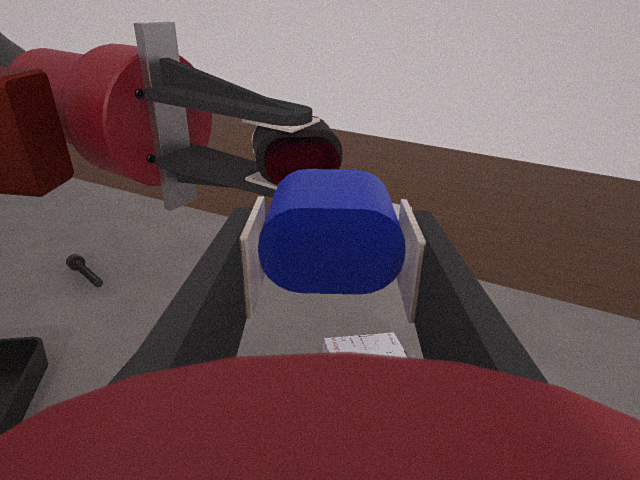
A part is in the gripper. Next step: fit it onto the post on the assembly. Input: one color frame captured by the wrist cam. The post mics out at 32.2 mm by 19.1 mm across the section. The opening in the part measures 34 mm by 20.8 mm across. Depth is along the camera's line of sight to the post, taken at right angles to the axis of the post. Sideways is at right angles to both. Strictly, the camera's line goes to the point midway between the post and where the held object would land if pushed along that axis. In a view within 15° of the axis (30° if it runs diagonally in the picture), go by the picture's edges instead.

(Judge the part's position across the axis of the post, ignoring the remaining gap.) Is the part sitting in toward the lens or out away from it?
in

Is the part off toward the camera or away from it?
toward

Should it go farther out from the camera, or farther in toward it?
Farther out from the camera, 2.6 mm.

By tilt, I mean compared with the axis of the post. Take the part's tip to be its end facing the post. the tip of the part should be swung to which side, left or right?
left

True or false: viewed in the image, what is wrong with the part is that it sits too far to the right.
True

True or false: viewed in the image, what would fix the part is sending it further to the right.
False

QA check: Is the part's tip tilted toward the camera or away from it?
The tip is tilted 10° away from the camera.

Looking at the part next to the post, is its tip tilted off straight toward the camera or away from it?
Its tip is tilted off away from the camera.

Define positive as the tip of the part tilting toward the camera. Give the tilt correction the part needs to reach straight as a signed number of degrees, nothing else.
10
